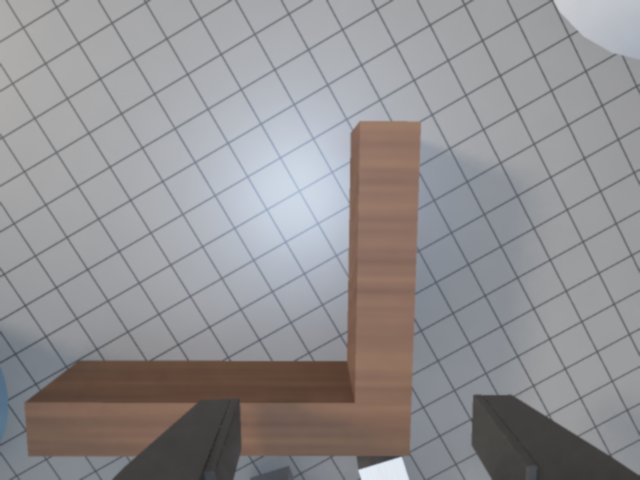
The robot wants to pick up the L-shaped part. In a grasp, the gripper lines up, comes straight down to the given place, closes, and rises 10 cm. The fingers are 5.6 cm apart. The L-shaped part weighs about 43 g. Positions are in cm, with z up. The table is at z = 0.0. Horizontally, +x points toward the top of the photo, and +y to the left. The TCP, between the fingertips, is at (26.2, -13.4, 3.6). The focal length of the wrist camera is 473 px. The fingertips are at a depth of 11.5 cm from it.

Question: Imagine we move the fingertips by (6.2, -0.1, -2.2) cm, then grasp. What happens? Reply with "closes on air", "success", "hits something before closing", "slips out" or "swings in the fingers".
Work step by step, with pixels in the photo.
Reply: Open fingertips: (252, 165) and (457, 163)
Their height above the table: 1.4 cm
Way in: clear.
The fingers overlap it by 1.4 cm from their tips.
Width at the pads: 1.4 cm
Once gripped, the pads press on it head-on.
Weight: about 43 g
Center of mass: (290, 344), 5.7 cm horizontally from the middle of where it's gripped
The pads can hold that.
Answer: success

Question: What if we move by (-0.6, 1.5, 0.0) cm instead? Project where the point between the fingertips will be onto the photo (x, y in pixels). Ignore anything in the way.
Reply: (293, 445)

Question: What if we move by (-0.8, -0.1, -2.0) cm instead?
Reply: (354, 411)

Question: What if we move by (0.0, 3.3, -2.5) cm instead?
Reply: (235, 378)
